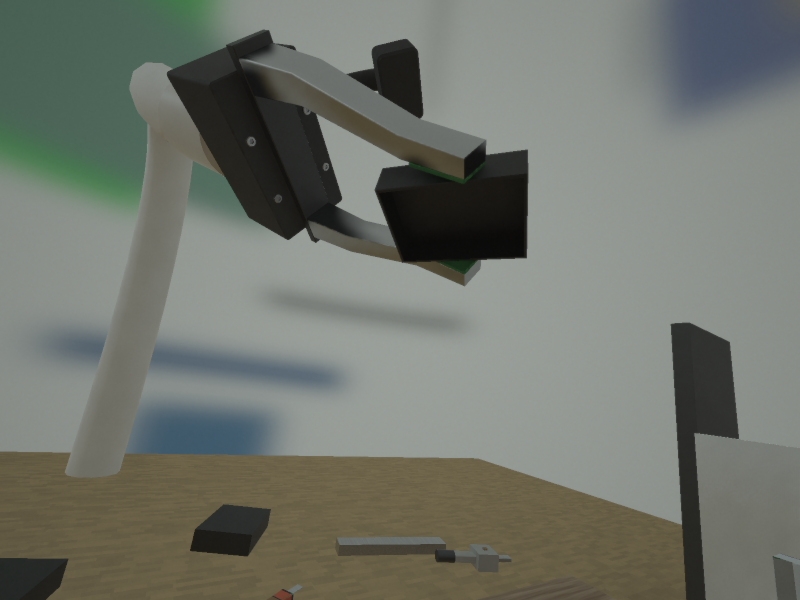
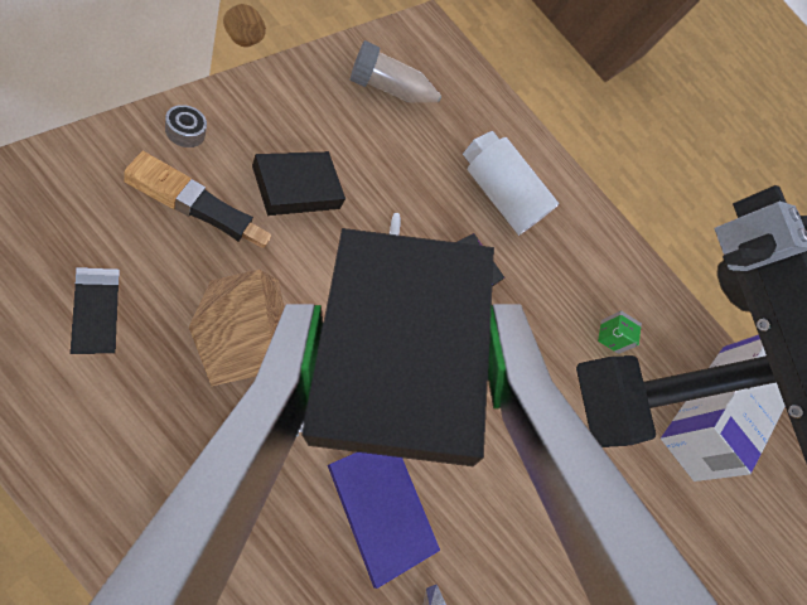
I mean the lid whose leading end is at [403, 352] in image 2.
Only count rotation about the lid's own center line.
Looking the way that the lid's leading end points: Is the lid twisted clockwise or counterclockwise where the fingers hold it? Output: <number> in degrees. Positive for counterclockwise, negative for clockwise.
-7
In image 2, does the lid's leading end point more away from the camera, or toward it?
away
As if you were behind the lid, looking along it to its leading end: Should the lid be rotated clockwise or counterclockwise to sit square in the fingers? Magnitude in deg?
7° counterclockwise
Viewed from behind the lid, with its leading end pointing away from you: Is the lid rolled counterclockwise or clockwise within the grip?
clockwise
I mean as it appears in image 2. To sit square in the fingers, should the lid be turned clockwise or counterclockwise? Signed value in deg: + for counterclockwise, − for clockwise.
7
